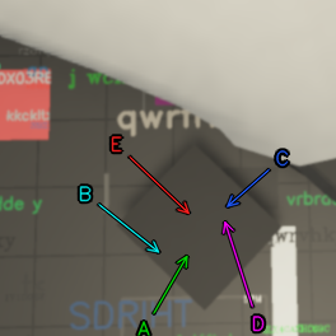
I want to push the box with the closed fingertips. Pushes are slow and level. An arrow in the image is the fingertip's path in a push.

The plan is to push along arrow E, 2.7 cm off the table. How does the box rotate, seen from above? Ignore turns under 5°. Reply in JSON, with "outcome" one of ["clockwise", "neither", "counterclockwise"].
{"outcome": "neither"}
